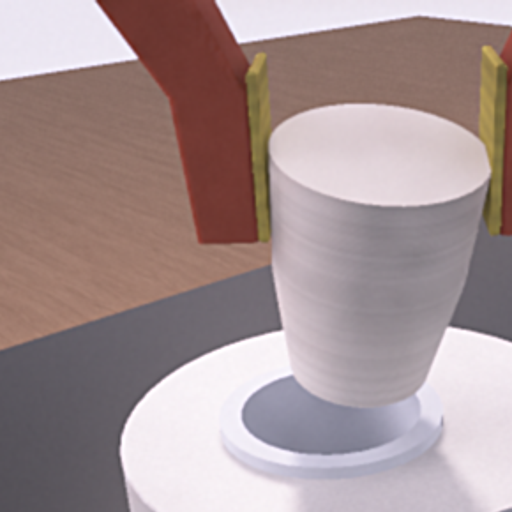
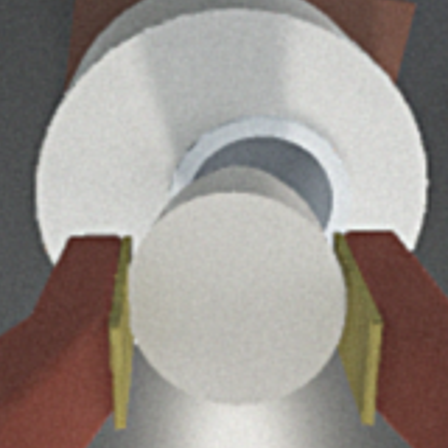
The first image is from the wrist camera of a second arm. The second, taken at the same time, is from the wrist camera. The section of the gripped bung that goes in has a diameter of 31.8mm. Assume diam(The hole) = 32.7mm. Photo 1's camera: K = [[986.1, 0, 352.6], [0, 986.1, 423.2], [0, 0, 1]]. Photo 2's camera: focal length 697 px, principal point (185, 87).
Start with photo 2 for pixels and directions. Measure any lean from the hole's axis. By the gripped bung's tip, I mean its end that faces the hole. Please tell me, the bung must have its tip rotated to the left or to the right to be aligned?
To the left.

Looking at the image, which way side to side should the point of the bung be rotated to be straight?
Left

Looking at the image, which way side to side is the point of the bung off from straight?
Right

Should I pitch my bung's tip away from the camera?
No.

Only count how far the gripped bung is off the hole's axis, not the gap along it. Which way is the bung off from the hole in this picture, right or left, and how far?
Left, 5.2 mm

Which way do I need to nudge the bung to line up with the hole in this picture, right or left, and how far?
Right, 5.2 mm
